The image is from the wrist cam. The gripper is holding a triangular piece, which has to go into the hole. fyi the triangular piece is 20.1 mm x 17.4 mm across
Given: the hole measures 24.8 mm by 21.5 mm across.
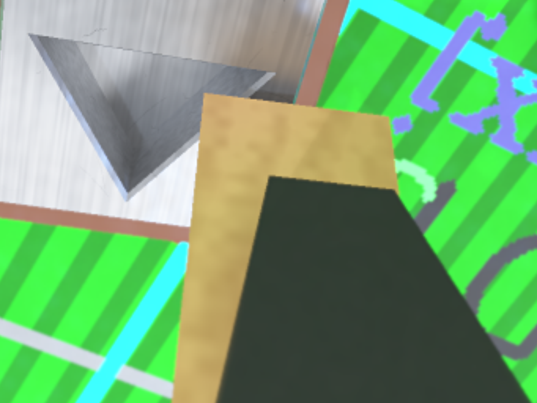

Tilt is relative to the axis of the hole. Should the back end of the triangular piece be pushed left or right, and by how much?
Right, 1.8°
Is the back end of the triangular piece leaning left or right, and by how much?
Left, 1.8°
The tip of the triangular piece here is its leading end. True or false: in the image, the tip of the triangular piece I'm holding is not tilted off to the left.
True
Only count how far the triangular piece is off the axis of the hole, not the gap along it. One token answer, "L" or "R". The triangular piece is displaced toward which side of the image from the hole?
R
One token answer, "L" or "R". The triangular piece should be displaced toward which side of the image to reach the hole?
L
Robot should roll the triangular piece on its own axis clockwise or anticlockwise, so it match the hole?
clockwise
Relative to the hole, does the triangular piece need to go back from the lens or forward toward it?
Forward toward the lens, 3 mm.
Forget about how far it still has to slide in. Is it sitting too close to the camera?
No
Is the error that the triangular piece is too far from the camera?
Yes
